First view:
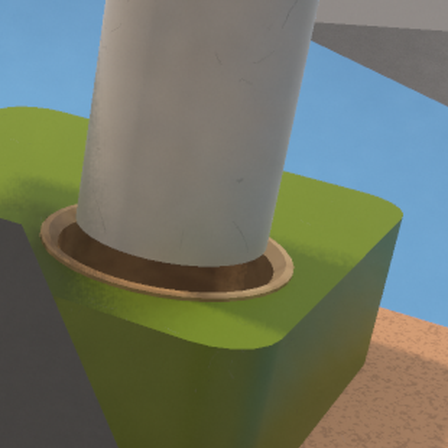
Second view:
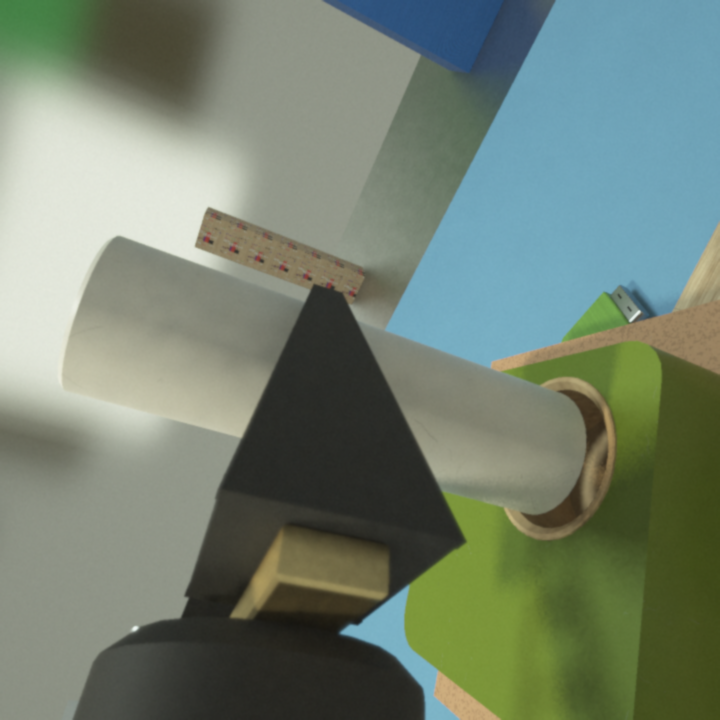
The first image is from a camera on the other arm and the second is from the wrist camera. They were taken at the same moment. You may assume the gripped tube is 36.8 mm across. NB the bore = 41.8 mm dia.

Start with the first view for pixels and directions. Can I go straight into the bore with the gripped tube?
Yes. It's lined up and straight, so push it straight in.
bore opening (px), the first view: [167, 243]
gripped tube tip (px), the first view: [171, 228]
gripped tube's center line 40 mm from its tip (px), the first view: [208, 16]
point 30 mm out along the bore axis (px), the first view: [194, 89]
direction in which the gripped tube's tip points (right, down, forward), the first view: [-0.13, 0.89, 0.43]
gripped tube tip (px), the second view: [538, 451]
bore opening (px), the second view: [547, 454]
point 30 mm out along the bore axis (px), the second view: [462, 428]
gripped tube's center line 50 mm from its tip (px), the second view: [389, 404]
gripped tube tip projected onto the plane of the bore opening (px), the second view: [547, 453]
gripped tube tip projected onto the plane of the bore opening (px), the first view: [168, 243]
